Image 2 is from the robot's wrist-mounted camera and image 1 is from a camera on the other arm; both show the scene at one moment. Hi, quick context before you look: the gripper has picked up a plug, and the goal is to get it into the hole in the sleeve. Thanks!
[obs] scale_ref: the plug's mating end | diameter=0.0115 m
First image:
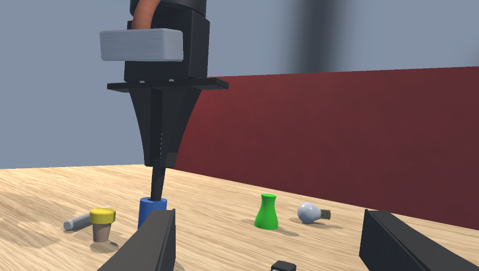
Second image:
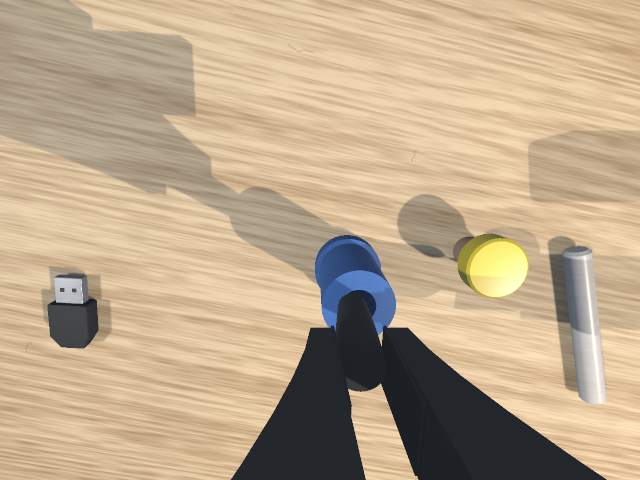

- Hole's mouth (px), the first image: (153, 199)
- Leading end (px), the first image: (155, 199)
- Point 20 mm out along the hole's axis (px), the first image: (155, 178)
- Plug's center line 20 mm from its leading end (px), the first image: (158, 178)
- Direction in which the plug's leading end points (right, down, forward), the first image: [-0.12, 0.99, 0.04]
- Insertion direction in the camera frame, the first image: [-0.08, 1.00, 0.00]
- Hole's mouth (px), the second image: (358, 306)
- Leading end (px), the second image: (352, 306)
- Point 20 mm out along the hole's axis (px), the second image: (367, 333)
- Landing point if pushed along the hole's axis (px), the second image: (352, 306)
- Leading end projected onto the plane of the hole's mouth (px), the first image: (155, 200)
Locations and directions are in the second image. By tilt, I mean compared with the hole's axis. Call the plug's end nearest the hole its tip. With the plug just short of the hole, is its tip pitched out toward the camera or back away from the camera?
Back away from the camera
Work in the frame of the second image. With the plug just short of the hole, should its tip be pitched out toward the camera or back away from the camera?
Out toward the camera
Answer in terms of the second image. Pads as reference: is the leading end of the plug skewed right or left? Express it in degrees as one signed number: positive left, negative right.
-5.8
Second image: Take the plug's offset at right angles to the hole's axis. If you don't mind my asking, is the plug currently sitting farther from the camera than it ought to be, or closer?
closer
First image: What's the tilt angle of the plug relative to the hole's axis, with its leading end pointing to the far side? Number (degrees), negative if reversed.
2.8
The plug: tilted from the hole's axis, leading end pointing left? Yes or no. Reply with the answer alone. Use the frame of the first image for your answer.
Yes
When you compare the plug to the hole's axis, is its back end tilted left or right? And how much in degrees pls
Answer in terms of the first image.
1.5 degrees right
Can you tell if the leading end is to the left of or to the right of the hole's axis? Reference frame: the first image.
Right
